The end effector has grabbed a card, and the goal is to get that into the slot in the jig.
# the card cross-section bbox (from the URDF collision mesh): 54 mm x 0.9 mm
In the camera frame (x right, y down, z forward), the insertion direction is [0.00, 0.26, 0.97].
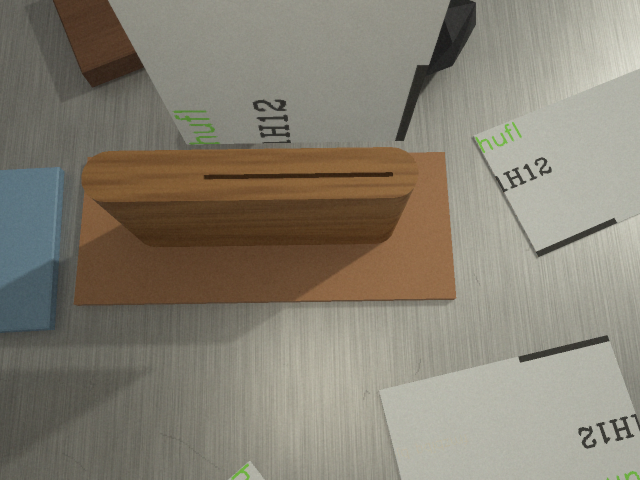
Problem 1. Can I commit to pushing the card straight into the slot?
Yes. It's lined up and straight, so guide it straight in.
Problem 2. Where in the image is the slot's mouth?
[298, 175]
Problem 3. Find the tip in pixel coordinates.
[295, 141]
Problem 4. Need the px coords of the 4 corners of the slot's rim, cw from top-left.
[206, 174], [389, 172], [389, 176], [206, 179]
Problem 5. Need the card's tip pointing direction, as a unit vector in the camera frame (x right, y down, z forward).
[0.00, 0.26, 0.97]
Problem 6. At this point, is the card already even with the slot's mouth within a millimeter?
No
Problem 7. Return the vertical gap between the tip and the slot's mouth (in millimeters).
23.1 mm
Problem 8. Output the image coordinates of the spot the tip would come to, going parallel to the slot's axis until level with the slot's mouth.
[298, 175]
